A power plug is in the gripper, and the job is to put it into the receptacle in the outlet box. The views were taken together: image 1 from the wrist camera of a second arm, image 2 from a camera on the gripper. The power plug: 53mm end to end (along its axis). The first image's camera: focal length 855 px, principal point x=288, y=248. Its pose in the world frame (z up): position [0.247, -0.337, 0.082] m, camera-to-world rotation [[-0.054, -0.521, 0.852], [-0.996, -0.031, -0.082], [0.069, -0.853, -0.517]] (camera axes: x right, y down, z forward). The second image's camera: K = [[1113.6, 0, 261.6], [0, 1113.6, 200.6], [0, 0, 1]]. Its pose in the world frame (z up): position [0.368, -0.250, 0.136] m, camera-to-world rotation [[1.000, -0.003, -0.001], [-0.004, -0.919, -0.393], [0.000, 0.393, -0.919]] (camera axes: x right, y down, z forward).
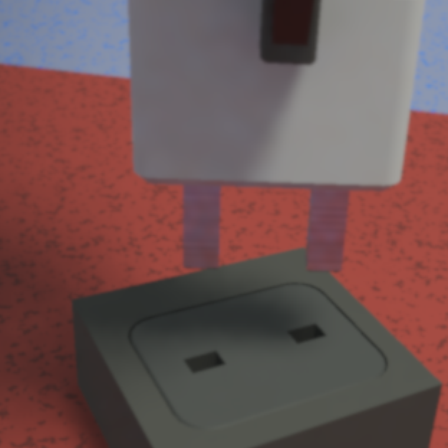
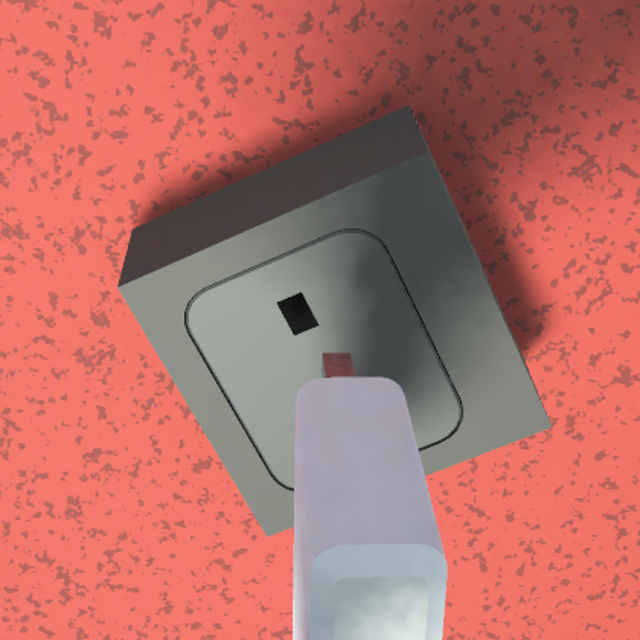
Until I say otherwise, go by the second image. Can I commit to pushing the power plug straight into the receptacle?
Not yet. Turn the power plug 26 deg counterclockwise, as seen from its tail end. Then slide it straight in.
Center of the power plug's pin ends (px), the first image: x=262, y=265
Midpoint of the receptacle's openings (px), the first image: x=257, y=347
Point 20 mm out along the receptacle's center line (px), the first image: x=262, y=258
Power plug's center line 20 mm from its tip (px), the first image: x=267, y=164
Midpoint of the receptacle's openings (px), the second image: x=326, y=367
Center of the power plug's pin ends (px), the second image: x=333, y=434
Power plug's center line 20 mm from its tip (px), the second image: x=345, y=523
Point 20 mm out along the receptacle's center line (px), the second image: x=333, y=440
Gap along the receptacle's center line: 18.5 mm
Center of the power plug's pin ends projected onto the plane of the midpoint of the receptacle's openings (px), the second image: x=326, y=367
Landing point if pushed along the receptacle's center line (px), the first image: x=257, y=347
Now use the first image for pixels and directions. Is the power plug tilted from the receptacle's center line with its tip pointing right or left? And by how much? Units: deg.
1 deg right
